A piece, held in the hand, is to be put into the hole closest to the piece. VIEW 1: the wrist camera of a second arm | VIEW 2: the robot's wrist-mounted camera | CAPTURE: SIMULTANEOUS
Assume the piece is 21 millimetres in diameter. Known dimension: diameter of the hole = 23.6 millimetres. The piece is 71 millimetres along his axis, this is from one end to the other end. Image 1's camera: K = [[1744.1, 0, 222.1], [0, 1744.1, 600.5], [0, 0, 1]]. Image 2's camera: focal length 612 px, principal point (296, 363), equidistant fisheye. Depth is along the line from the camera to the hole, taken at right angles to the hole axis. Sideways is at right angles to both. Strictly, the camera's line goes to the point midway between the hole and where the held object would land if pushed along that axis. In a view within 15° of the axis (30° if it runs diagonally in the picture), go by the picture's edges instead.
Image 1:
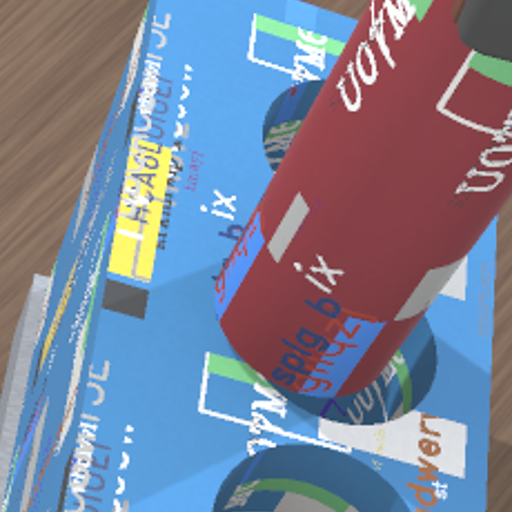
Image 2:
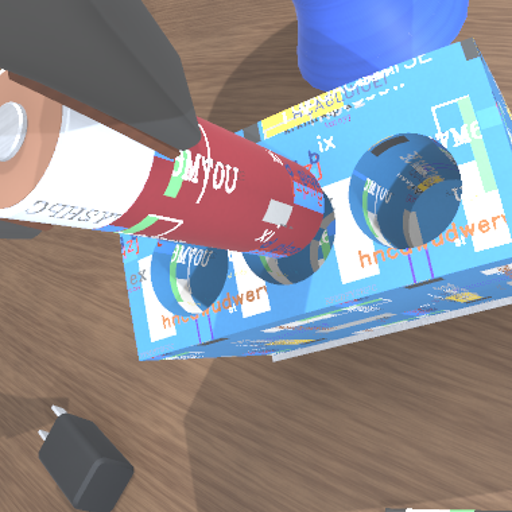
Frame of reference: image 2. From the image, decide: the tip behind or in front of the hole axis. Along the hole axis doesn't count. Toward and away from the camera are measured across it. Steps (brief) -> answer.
Image 2: tip at (279, 209), hole at (285, 230)
Image 1: tip at (302, 320), hole at (339, 335)
Let g be the gap along the axis, d the offset away from image 2's camera, and s the offset downward in image 2
s ≈ -3.8 mm
In image 2 it looks 2.4 mm out along the axis: 0.52 g + 0.85 d + 0.02 s = 2.4
In image 1 it looks -0.7 mm out along the axis: 0.67 g - 0.72 d - 0.18 s = -0.7
Solving: g = 0.6 mm, d = 2.5 mm
So: Behind
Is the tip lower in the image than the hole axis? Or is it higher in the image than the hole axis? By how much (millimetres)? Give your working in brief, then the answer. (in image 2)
Tip at (279, 209), hole at (285, 230)
Gap along the axis ≈ 0.7 mm
Pushed straight in, it lands at (281, 209)
Its miss has a component of 17.9 px toward the top of the picture
Scale that way ≈ 4.66 px/mm
Offset = 17.9 / 4.66 = 3.8 mm
So: 3.8 mm higher
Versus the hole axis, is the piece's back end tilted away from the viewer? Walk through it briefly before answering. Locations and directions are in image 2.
Tip at (279, 209)
50 mm back along its center line: (118, 160)
If it were straight, that would be at (109, 152)
The difference has a component of 11.2 px toward the viewer
At about 4.44 px/mm, that's 11.2 / 4.44 = 2.5 mm
Its back end leans asin(2.5 / 50) = 3° that way, so its tip points away from the viewer
So: No
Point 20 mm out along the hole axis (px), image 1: (409, 221)
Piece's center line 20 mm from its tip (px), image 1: (377, 202)
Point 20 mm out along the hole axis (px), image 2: (231, 213)
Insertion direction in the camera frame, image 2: [0.48, -0.04, 0.88]
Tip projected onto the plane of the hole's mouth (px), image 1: (300, 323)
